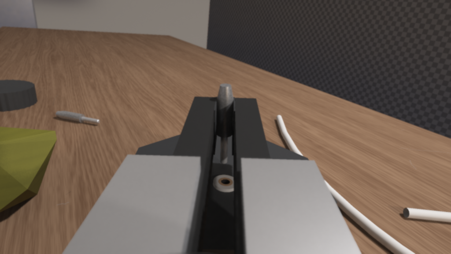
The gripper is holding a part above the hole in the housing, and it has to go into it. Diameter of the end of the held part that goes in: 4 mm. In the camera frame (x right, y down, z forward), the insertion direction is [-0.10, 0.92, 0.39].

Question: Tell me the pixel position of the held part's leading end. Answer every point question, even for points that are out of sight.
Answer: (223, 162)
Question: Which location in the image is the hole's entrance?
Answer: (225, 181)
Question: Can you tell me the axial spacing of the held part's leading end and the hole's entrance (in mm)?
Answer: 0.3 mm
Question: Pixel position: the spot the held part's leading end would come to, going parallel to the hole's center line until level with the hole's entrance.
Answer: (223, 163)
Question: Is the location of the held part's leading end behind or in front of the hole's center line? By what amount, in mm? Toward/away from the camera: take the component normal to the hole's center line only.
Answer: Behind, 18.1 mm
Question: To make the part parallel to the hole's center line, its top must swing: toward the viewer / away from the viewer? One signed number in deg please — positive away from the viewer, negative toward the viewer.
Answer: 3
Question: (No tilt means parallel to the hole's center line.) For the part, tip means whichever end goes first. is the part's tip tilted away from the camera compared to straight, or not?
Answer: yes
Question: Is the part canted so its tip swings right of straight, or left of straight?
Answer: Right
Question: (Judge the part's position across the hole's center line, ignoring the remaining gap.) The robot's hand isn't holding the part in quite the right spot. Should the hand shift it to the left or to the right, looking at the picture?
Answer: It should shift it to the right.
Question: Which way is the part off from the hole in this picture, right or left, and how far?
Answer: Left, 2.1 mm
